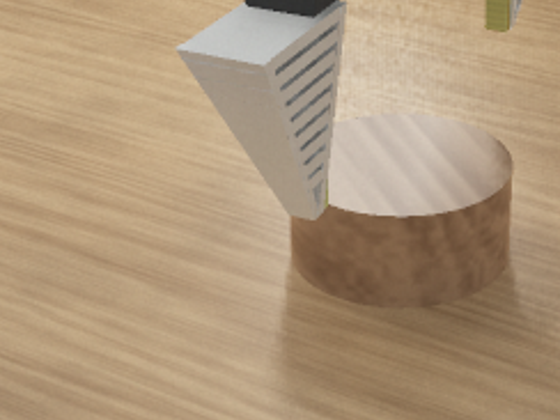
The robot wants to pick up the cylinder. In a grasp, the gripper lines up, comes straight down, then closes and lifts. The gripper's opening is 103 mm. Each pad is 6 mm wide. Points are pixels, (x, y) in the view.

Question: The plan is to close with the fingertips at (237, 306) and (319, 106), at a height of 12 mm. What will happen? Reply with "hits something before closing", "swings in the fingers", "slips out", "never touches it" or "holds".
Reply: slips out
